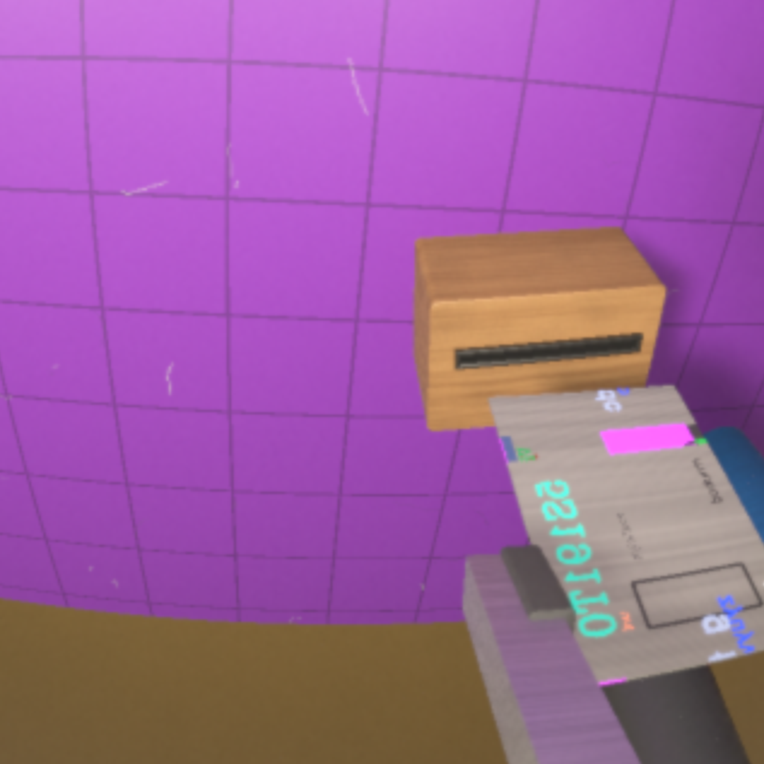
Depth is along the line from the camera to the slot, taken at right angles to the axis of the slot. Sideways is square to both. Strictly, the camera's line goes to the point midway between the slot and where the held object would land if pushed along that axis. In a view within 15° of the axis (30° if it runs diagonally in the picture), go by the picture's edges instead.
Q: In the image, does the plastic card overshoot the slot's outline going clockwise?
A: Yes.
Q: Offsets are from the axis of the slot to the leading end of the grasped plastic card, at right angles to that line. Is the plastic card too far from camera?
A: No
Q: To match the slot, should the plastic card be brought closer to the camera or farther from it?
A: Farther
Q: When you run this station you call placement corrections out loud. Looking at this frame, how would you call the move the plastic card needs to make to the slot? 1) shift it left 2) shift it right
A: 1
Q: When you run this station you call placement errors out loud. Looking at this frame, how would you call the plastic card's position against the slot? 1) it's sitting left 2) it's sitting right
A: 2
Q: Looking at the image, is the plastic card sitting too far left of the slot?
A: No
